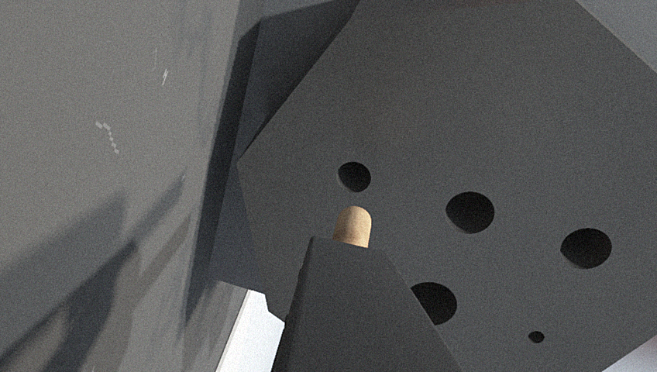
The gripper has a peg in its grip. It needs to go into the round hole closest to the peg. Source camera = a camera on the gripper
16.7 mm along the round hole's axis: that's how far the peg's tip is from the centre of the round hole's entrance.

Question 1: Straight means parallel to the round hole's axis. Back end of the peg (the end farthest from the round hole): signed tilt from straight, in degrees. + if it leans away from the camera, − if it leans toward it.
-5.1°
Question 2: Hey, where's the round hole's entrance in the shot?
(353, 177)
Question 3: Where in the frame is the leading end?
(354, 221)
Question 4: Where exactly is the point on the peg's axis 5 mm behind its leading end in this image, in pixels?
(351, 234)
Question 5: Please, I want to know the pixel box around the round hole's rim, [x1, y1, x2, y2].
[336, 161, 371, 192]
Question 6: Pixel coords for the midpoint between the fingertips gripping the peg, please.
(328, 301)
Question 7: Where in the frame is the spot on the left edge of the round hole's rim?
(336, 173)
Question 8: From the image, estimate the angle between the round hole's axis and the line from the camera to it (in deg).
27.3°
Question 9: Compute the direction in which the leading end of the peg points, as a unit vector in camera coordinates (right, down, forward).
[0.13, -0.38, 0.92]
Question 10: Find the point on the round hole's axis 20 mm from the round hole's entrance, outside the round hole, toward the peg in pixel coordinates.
(340, 229)
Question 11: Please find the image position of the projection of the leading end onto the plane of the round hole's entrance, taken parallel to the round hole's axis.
(363, 179)
